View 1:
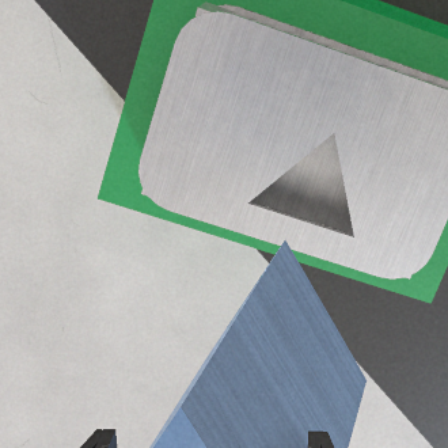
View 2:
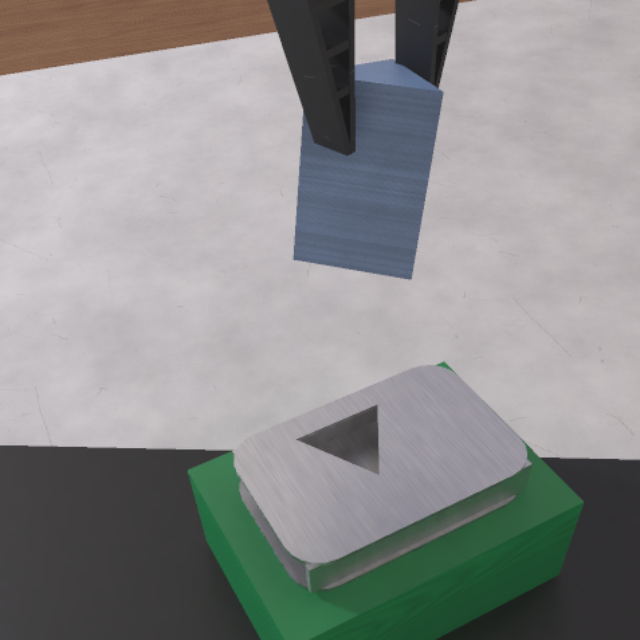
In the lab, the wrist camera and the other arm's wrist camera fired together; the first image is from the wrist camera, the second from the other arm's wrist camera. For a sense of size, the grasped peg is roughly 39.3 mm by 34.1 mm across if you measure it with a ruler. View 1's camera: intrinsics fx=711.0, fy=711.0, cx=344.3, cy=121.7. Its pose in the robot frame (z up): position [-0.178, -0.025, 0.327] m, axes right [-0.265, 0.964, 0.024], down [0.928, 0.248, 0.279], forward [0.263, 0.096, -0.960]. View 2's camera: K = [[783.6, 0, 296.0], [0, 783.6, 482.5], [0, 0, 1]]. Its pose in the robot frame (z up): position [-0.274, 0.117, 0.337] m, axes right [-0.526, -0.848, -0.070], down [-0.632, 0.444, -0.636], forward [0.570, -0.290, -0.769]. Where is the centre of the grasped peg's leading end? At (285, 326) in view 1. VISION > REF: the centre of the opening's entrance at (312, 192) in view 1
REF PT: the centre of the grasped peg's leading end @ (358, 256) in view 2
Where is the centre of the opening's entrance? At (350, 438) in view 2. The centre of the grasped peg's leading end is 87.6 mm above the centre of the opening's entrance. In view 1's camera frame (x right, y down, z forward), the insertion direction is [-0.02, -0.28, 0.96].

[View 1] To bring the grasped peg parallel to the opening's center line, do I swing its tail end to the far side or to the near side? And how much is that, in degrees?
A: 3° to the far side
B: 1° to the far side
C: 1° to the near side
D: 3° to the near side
D
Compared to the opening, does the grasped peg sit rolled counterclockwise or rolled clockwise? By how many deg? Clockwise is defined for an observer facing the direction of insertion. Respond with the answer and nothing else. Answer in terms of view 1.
18° counterclockwise
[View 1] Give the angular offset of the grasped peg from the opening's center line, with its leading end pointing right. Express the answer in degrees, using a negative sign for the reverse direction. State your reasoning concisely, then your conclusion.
Leading end at (285, 326)
30 mm back along its center line: (241, 414)
If it were straight, that would be at (276, 413)
The difference has a component of 35.0 px left
At about 5.18 px/mm, that's 35.0 / 5.18 = 6.8 mm
Its tail end leans asin(6.8 / 30) = 13° that way, so its leading end points right
Answer: 13
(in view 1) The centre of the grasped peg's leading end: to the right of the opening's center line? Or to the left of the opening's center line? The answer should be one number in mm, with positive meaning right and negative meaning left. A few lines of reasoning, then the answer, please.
Leading end at (285, 326), opening at (312, 192)
Gap along the axis ≈ 87.6 mm
Pushed straight in, it lands at (299, 188)
Its miss has a component of 12.9 px left
Scale that way ≈ 2.84 px/mm
Offset = 12.9 / 2.84 = 4.5 mm
Answer: -4.5
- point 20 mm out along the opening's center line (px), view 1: (310, 215)
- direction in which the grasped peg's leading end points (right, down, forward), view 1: [0.21, -0.30, 0.93]
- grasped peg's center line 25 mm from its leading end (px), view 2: (367, 180)
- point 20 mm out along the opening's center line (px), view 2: (349, 404)
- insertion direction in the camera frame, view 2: [0.07, 0.64, 0.77]
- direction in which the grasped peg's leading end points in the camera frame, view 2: [-0.07, 0.77, 0.64]
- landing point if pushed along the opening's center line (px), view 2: (360, 434)
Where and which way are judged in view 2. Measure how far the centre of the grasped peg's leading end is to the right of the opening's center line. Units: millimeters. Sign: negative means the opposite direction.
4.0
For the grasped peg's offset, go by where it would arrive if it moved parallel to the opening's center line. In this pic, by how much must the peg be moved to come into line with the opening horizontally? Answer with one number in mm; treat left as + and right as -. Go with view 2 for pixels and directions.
+4.0 mm
